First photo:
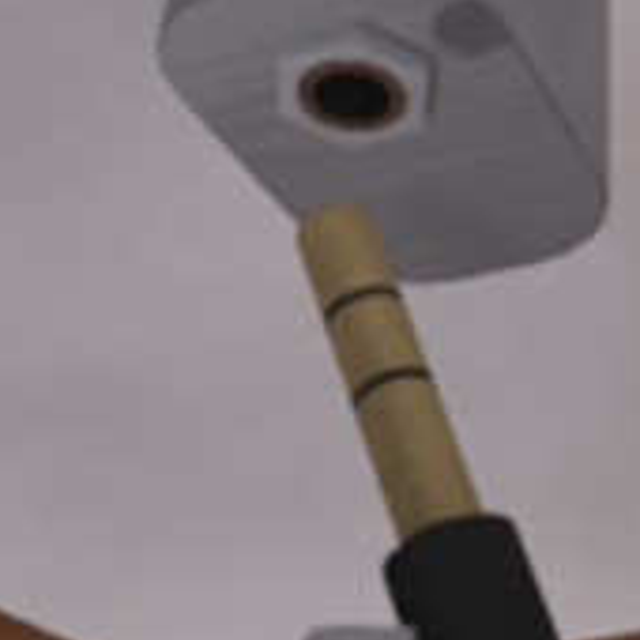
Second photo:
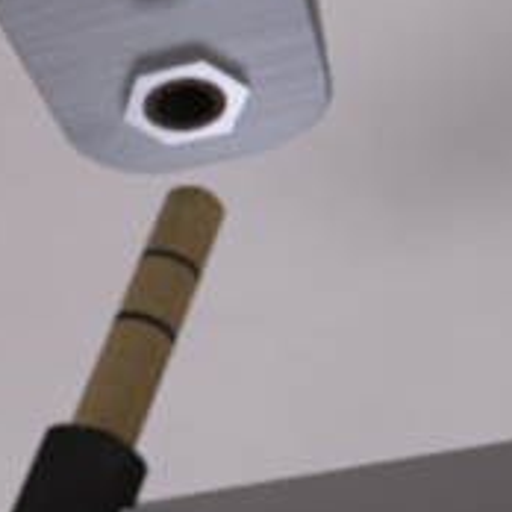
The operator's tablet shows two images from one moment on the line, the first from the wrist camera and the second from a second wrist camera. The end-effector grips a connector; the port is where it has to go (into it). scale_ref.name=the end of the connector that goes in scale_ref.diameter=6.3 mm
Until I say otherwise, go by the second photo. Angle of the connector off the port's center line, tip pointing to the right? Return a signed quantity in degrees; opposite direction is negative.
21

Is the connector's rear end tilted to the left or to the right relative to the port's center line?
Left

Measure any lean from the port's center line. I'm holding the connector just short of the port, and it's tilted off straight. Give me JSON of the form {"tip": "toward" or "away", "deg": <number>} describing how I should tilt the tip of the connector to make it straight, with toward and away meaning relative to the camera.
{"tip": "toward", "deg": 4}

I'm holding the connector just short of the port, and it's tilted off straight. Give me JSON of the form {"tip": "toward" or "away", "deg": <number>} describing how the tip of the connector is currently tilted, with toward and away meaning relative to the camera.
{"tip": "away", "deg": 4}

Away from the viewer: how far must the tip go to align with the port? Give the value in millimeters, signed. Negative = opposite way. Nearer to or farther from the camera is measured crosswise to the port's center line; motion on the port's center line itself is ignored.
0.2
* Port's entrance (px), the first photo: x=352, y=96
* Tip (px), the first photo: x=331, y=221
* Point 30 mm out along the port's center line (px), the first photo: x=316, y=413
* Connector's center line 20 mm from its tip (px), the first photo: x=406, y=430
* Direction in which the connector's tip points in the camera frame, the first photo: [-0.35, -0.80, 0.49]
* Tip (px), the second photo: x=198, y=199
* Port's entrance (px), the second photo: x=184, y=105
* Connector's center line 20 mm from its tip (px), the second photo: x=133, y=360
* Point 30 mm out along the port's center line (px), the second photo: x=202, y=351
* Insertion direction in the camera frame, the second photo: [0.01, -0.85, 0.52]
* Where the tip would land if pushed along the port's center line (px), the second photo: x=190, y=103
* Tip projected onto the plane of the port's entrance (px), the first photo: x=345, y=98
